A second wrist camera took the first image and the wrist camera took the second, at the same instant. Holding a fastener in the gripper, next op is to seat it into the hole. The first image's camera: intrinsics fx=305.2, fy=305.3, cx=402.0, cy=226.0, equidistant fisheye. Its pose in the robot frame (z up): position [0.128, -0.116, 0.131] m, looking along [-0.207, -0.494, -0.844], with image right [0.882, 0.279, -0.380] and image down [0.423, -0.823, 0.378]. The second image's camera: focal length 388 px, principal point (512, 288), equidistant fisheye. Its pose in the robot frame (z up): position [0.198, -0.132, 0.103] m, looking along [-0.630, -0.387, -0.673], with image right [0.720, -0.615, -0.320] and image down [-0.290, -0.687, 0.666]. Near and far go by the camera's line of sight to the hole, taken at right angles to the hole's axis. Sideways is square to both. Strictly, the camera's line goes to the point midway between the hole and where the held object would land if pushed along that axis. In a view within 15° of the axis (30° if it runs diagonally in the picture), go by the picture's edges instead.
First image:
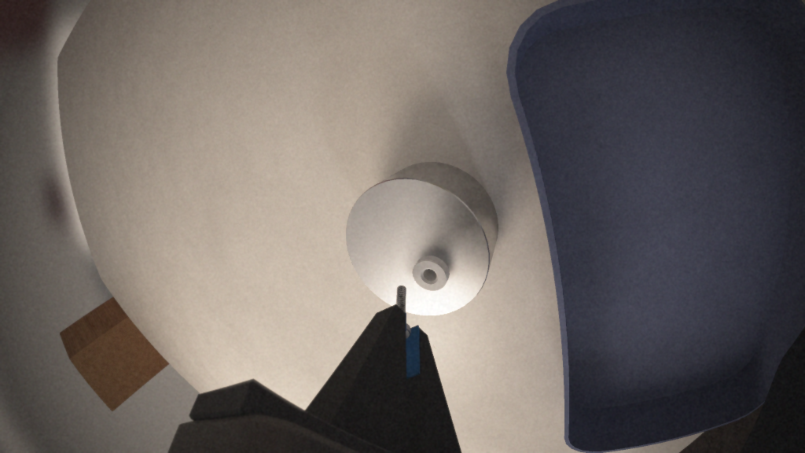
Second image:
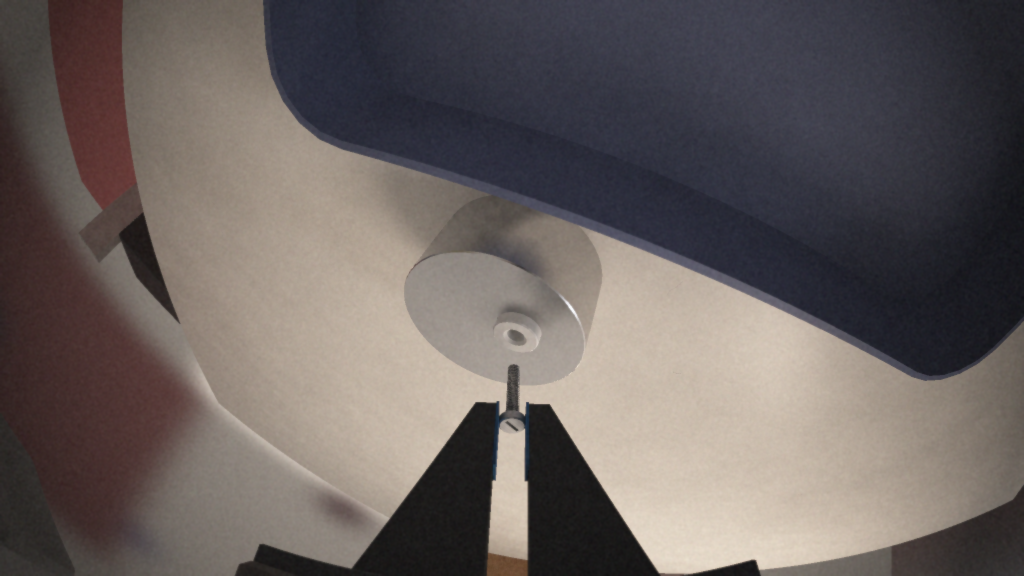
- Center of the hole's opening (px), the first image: (429, 276)
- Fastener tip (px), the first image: (401, 288)
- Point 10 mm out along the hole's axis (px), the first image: (420, 290)
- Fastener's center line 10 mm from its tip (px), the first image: (400, 306)
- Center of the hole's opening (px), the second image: (514, 337)
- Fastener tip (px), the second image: (513, 368)
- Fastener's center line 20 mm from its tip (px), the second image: (512, 415)
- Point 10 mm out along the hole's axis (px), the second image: (503, 363)
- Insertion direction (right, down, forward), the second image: [0.32, -0.67, 0.67]
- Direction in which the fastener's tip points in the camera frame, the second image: [0.02, -0.51, 0.86]
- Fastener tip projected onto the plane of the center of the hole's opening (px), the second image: (516, 362)
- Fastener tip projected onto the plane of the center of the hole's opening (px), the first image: (403, 285)
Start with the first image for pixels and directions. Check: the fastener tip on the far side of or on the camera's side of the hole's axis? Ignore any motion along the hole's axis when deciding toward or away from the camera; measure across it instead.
Far side
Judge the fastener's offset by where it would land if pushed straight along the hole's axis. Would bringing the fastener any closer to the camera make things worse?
No
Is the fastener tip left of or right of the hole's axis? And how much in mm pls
Left, 7 mm
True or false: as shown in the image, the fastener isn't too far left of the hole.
False
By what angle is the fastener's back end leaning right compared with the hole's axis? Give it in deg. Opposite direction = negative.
21.7
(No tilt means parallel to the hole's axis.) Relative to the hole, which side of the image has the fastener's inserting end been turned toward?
Left
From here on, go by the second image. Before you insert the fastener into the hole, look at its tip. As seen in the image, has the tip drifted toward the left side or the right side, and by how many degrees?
The left side, 13.3 degrees
